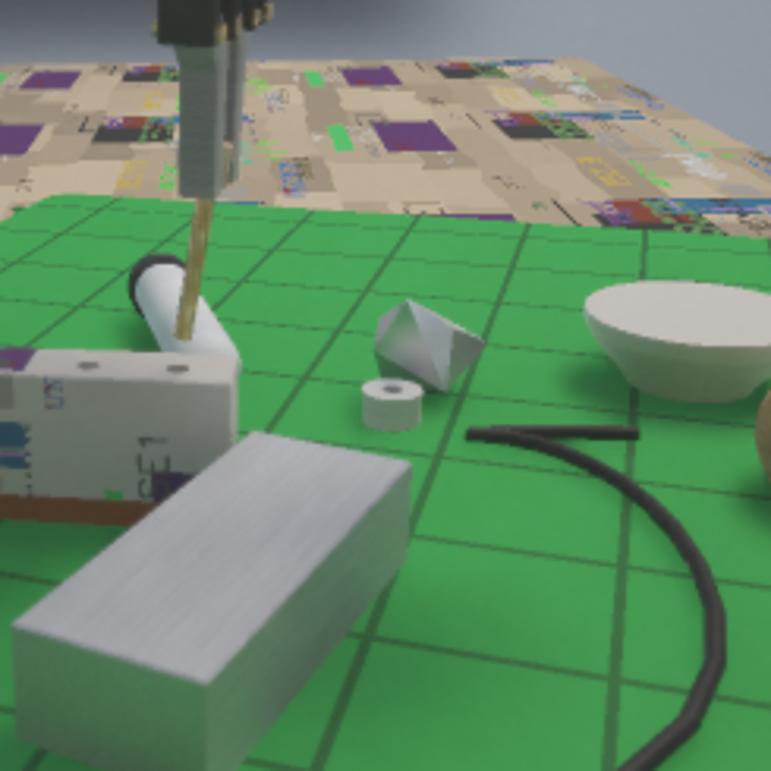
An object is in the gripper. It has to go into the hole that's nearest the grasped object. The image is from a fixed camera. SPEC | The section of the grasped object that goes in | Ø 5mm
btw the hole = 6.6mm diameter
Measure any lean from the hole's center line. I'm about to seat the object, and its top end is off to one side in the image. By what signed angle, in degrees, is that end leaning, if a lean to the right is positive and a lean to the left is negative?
9°
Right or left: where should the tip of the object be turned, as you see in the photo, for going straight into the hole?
right
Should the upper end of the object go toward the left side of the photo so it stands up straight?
Yes
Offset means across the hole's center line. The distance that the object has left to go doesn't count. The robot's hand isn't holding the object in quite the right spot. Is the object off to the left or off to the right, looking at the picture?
It's off to the right.
